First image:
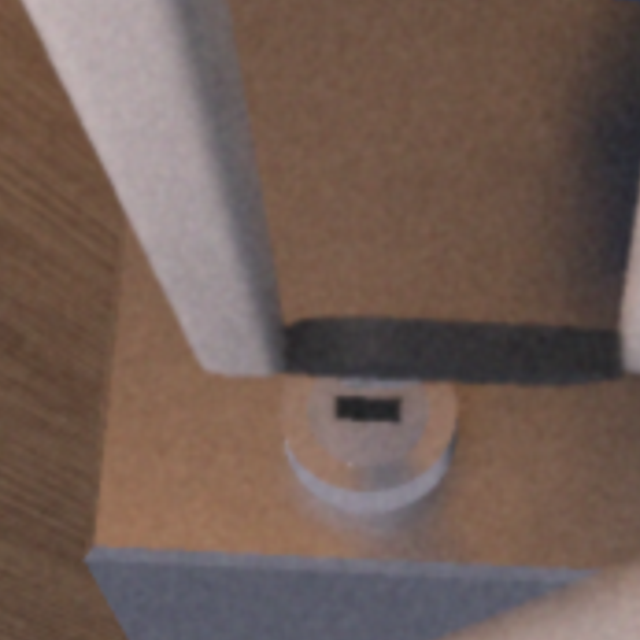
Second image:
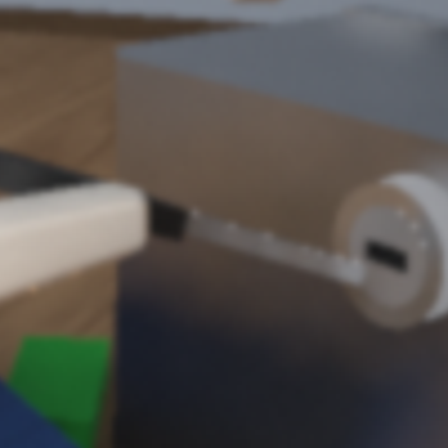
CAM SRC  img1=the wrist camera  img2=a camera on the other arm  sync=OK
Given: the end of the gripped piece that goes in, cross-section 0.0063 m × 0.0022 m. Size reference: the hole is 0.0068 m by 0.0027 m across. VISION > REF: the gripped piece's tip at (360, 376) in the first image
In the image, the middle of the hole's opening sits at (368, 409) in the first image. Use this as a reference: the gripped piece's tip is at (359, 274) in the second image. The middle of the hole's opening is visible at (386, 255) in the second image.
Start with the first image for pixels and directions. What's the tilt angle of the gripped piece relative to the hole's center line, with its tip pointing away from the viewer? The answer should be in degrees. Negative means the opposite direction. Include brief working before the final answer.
Tip at (360, 376)
50 mm back along its center line: (468, 348)
If it were straight, that would be at (326, 75)
The difference has a component of 250.7 px toward the viewer
At about 12.42 px/mm, that's 250.7 / 12.42 = 20.2 mm
Its back end leans asin(20.2 / 50) = 24° that way, so its tip points away from the viewer
Answer: 24

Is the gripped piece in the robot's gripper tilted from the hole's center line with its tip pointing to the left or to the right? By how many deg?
9° left

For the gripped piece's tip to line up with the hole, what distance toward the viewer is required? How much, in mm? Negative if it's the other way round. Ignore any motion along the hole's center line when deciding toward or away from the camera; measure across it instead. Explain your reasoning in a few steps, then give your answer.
The first image: tip at (360, 376), hole at (368, 409)
The second image: tip at (359, 274), hole at (386, 255)
Let g be the gap along the axis, d the offset away from the first image's camera, and s the offset to the right in the first image
s ≈ -0.4 mm
In the first image it looks 3.2 mm out along the axis: 0.42 g + 0.91 d = 3.2
In the second image it looks 3.8 mm out along the axis: 0.68 g + 0.25 d + 0.69 s = 3.8
Solving: g = 5.7 mm, d = 0.9 mm
Answer: 0.9
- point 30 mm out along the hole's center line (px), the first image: (352, 262)
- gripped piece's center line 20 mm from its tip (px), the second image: (226, 234)
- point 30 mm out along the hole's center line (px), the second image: (206, 313)
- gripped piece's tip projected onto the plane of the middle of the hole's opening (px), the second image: (389, 263)
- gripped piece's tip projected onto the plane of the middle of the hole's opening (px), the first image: (363, 401)
